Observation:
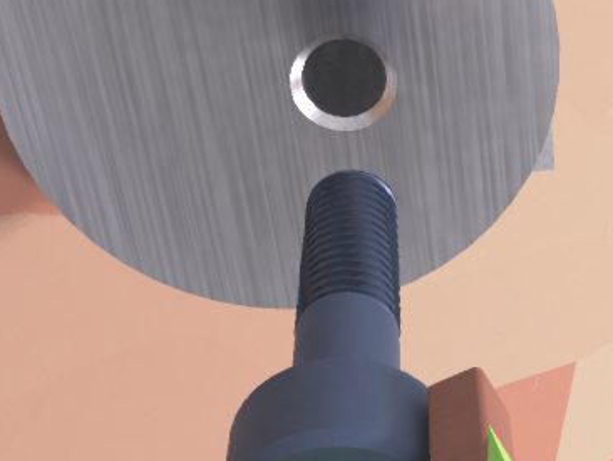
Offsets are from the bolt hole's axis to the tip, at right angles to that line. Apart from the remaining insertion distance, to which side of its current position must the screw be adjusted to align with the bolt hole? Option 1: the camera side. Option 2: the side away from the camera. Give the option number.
1
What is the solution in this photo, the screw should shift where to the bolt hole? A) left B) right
A
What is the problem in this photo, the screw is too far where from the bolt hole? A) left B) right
B
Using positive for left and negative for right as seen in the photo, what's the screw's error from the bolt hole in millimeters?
-1.8 mm
